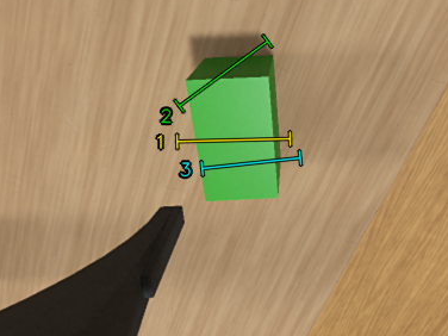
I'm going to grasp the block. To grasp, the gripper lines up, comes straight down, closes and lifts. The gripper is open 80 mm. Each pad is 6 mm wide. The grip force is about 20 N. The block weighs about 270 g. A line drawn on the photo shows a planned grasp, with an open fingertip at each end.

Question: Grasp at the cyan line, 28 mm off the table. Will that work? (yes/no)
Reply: yes
